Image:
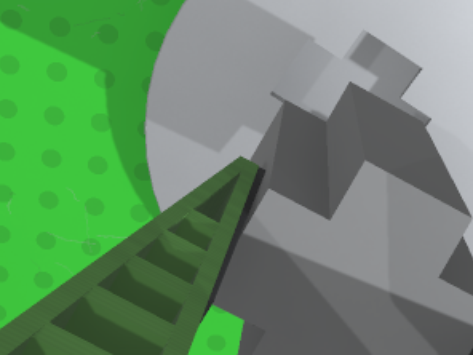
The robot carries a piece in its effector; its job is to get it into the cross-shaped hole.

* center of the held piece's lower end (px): (341, 178)
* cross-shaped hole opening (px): (351, 106)
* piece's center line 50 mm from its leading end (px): (352, 301)
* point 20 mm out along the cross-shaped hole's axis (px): (344, 143)
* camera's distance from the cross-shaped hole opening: 19.0 cm
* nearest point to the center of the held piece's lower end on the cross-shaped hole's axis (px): (339, 173)
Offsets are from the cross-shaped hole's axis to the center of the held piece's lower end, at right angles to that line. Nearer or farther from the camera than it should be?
farther
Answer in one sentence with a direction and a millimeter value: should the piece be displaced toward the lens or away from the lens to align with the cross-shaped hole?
It should be displaced 1.0 mm toward the lens.
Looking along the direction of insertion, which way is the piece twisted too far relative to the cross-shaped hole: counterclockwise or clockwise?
counterclockwise
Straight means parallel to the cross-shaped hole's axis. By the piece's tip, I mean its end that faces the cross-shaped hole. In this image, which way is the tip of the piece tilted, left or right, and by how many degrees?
Left, 5 degrees
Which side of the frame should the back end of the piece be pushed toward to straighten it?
Left
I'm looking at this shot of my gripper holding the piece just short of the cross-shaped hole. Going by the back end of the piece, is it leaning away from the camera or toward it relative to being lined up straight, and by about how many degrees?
Toward the camera, 10°
